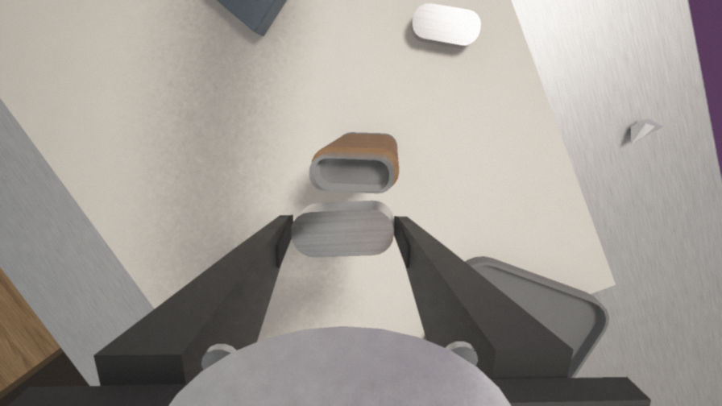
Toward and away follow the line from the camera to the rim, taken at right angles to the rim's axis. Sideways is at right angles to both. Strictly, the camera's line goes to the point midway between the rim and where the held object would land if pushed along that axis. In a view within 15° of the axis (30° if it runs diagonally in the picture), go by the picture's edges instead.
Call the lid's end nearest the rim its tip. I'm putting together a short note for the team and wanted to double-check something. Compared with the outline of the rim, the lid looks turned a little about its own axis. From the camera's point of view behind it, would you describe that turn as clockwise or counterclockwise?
Counterclockwise
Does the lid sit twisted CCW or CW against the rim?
It sits twisted 6° CCW.
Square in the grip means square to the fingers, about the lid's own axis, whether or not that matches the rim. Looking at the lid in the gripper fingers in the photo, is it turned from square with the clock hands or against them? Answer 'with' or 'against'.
against
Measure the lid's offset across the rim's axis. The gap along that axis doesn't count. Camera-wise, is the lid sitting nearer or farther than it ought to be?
farther
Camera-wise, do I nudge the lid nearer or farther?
nearer
